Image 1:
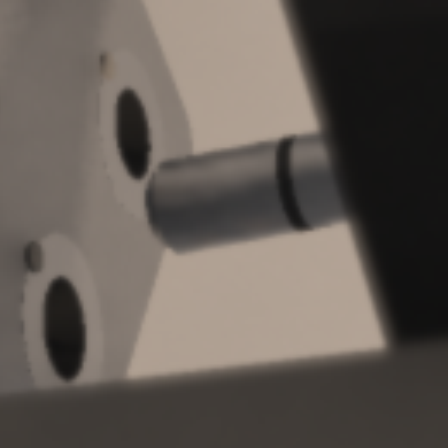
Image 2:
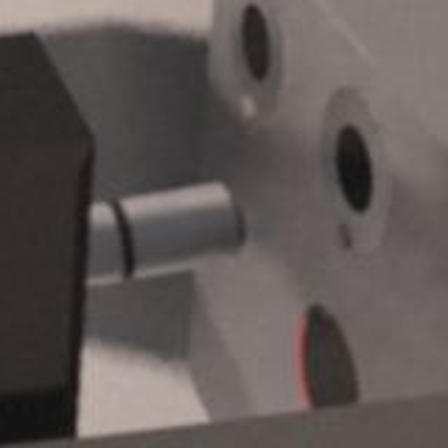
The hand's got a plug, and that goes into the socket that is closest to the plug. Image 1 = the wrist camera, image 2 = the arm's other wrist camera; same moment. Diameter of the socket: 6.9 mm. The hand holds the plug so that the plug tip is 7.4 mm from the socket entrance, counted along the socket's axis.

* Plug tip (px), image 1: (158, 209)
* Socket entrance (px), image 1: (64, 328)
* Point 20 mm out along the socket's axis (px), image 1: (365, 284)
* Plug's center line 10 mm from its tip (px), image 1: (307, 181)
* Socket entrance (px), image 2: (354, 169)
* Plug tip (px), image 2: (236, 220)
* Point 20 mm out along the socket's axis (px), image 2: (93, 205)
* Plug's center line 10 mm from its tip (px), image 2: (111, 241)
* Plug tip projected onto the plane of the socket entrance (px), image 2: (328, 207)
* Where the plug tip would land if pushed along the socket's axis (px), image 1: (47, 226)

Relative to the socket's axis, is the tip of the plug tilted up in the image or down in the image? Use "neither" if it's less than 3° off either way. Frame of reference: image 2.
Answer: neither

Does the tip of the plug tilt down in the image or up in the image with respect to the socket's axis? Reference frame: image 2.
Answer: Up

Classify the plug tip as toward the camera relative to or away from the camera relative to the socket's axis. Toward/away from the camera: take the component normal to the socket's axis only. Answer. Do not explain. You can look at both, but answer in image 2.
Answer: Away

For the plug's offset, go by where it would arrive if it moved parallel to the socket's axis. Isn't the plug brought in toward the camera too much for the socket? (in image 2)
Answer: No

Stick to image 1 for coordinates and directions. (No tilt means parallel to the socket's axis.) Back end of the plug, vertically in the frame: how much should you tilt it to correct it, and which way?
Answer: 2°, down

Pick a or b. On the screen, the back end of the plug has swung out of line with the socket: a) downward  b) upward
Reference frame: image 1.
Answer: b
